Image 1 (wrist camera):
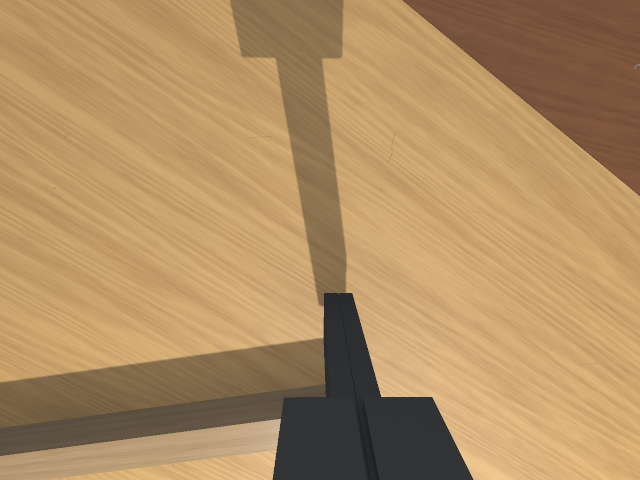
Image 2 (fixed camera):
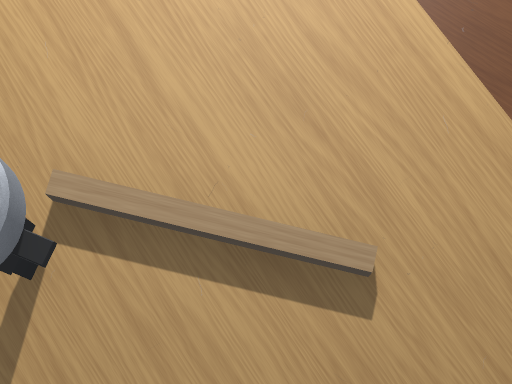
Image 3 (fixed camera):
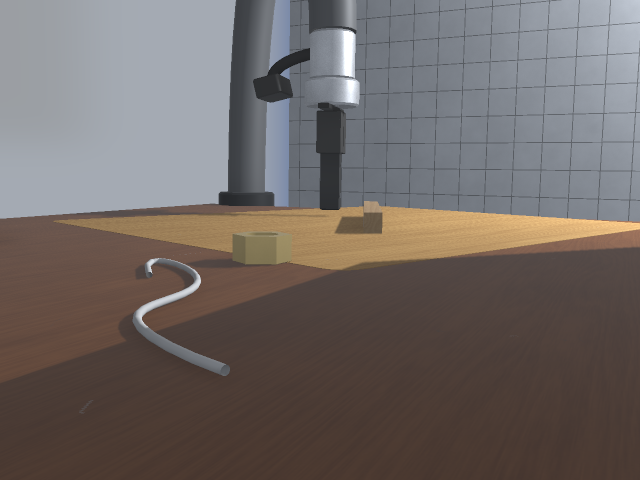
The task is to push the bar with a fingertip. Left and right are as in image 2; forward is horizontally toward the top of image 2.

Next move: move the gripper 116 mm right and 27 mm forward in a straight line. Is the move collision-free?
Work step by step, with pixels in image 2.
Path of the gripper's tip: [31, 259] to [213, 218]
Height above the table: 8 mm to 8 mm
After 64 mm, a finger hits the bar at [125, 213].
Answer: No.
